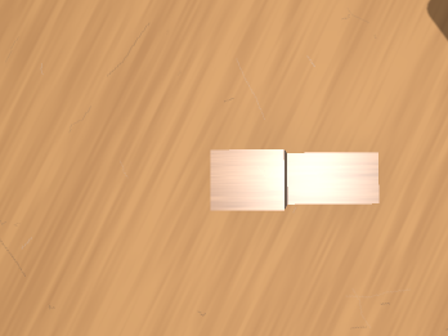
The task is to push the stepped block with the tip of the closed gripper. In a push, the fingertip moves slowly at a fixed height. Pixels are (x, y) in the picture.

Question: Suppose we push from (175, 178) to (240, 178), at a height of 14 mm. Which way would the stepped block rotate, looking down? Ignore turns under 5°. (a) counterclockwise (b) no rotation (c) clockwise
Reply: b
